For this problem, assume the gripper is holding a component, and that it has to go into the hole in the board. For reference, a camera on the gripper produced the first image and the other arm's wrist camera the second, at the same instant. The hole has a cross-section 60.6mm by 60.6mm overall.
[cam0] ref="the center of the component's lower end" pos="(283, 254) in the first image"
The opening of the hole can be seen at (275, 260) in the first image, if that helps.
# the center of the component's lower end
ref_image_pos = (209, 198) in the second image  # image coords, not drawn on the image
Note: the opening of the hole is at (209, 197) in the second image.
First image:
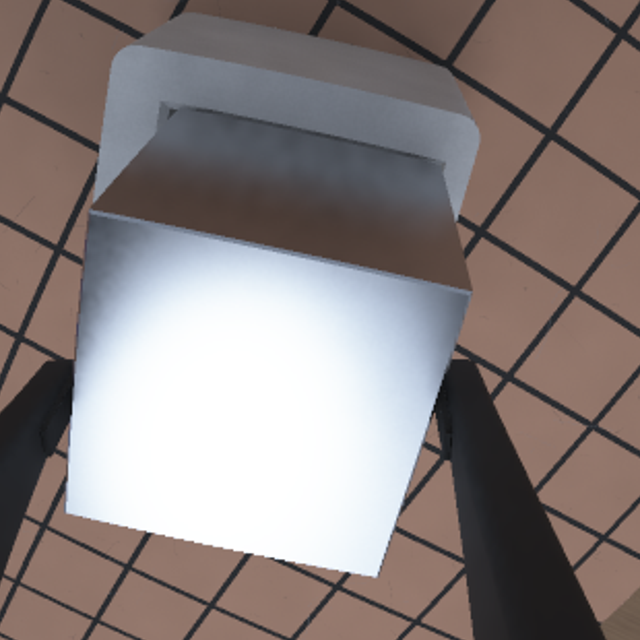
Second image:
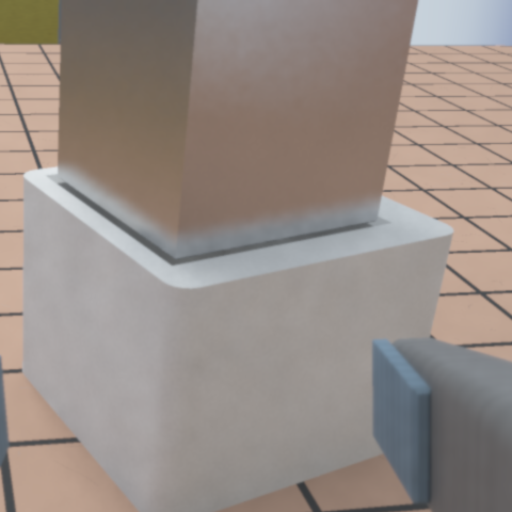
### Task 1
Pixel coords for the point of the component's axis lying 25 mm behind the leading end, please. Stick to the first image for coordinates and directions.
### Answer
(273, 299)
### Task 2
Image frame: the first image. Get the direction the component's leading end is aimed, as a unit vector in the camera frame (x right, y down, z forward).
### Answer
[0.03, -0.49, 0.87]
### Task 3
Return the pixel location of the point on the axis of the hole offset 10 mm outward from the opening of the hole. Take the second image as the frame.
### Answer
(213, 161)
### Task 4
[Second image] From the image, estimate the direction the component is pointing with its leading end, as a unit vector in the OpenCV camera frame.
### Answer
[-0.03, 0.91, 0.42]
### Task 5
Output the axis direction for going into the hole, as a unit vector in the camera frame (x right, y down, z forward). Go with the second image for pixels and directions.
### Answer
[-0.03, 0.91, 0.42]
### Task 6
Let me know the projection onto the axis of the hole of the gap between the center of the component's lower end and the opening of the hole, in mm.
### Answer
0.8
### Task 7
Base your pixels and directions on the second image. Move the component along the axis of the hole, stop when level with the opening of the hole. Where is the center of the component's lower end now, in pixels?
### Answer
(209, 201)
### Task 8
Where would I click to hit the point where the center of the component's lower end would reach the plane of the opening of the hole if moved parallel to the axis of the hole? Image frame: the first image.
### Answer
(284, 253)
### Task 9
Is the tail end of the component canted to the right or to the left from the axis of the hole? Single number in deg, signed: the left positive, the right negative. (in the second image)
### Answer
0
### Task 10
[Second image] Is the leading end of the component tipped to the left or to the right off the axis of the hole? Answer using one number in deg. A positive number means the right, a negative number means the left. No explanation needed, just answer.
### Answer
0
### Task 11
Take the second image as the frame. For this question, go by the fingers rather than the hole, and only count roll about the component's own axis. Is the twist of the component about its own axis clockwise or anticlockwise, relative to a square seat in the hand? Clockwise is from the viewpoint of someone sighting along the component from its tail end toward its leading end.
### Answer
Clockwise
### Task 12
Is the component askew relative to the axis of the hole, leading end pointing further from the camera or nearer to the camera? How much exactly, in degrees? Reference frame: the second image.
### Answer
0°
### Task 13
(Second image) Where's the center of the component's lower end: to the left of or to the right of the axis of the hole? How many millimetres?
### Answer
0.0 mm
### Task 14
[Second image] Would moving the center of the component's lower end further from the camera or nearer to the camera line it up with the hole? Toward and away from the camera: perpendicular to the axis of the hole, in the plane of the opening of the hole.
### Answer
Further
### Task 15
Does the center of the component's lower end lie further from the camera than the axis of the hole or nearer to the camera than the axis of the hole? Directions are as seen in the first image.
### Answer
Nearer
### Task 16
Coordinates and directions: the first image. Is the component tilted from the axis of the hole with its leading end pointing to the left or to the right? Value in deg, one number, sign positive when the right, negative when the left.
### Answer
0
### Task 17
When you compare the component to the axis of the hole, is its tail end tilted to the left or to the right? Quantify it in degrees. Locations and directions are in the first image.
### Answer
0°
